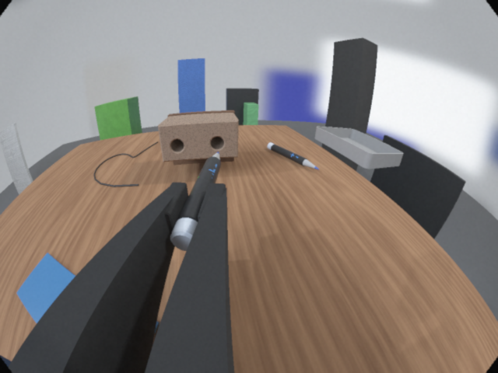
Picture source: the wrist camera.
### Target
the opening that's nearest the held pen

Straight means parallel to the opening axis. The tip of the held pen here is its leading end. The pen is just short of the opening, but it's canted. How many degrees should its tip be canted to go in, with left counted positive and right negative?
+10°
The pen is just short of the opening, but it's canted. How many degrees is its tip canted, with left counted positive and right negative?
-10°
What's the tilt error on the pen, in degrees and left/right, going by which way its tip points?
10° right
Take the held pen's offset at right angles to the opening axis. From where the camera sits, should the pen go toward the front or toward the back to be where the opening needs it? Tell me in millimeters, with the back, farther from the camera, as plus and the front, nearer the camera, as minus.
+2.2 mm
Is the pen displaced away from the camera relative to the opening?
No
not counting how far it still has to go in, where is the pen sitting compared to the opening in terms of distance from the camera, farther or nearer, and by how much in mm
nearer, 2.2 mm
